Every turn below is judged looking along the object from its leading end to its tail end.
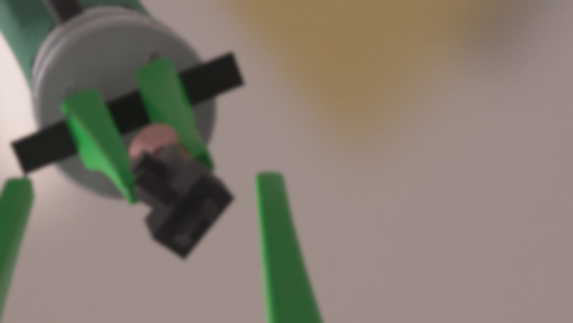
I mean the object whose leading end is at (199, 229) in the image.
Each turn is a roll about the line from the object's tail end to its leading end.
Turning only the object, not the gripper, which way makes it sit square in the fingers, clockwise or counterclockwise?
clockwise
